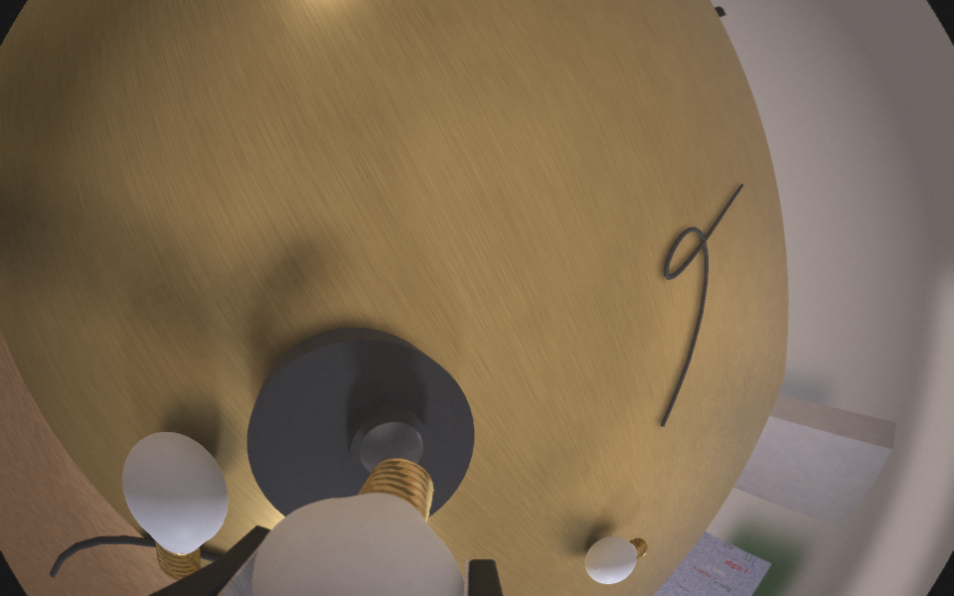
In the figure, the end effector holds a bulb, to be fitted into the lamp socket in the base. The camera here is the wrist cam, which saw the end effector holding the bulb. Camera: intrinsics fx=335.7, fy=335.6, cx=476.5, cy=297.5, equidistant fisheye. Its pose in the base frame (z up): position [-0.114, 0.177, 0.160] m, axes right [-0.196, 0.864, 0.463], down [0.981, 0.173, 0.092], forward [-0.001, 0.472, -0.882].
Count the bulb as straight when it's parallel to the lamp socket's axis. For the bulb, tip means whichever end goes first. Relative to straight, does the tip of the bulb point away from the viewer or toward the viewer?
away

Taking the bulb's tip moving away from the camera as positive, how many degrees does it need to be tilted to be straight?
-13°

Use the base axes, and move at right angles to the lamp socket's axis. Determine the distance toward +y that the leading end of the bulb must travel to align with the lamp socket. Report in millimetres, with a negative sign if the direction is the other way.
-2

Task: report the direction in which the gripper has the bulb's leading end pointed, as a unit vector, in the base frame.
[-0.02, 0.47, -0.88]

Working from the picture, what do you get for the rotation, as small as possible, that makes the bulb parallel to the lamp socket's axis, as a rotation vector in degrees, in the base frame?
[-28, -1, 0]

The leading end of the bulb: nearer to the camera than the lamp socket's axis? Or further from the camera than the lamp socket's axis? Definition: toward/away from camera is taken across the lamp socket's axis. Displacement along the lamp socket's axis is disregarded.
further

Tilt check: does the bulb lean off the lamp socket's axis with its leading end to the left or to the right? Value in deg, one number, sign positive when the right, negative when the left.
25

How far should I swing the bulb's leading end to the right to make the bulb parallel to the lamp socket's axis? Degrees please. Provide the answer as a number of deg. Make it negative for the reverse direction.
-25

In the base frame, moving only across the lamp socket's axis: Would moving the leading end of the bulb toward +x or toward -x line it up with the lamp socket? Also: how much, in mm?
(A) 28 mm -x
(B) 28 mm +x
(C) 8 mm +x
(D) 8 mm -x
D

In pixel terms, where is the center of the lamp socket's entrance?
(392, 451)

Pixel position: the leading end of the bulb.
(402, 483)

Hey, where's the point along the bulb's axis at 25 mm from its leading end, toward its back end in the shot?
(387, 521)

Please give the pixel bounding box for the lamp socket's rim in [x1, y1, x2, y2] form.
[359, 422, 423, 477]

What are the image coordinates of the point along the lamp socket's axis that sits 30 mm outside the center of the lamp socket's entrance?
(414, 492)

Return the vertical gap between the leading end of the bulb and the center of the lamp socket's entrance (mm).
12

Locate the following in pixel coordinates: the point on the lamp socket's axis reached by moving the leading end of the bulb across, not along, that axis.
(400, 466)

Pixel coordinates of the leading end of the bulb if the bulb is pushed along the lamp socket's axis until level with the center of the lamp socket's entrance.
(393, 467)
